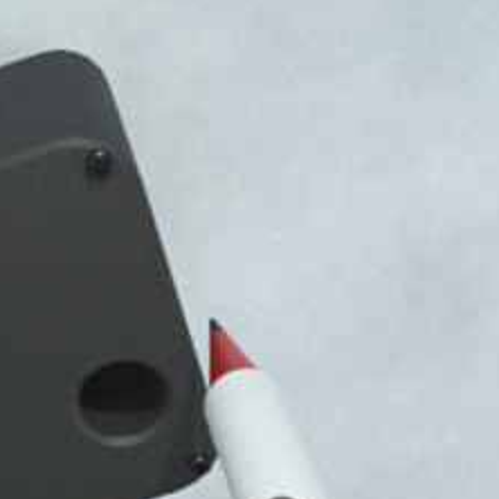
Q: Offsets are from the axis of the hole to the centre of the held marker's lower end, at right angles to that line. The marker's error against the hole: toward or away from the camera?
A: Toward

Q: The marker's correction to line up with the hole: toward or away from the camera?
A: Away

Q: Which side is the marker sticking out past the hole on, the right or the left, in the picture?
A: right

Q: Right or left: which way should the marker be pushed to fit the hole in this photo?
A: It should be pushed to the left.

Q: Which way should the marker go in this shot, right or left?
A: It should go left.
